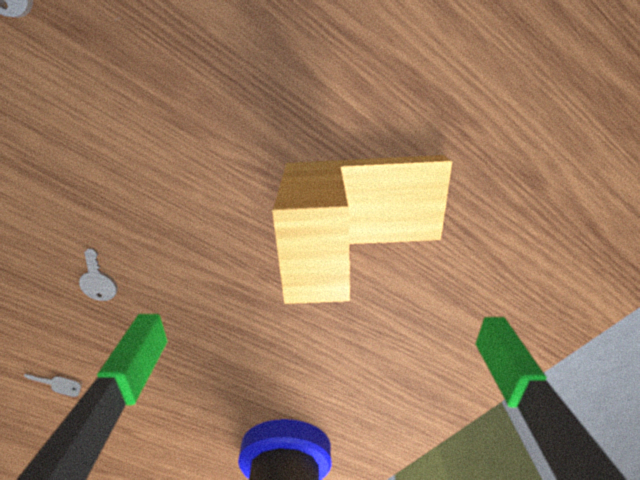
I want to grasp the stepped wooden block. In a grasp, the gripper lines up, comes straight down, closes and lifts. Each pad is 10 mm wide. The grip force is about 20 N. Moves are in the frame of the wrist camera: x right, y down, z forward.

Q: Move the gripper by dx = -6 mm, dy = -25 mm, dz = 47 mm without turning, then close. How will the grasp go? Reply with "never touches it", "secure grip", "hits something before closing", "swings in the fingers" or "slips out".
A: secure grip
